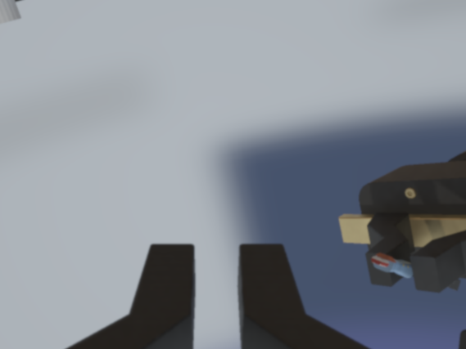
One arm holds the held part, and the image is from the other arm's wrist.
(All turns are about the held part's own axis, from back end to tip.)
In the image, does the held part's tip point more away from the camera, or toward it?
Toward
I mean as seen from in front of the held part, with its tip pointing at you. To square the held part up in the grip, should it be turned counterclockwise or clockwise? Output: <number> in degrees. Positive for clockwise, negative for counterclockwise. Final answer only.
-15
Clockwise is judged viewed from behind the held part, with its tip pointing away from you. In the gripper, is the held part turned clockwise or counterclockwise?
Counterclockwise
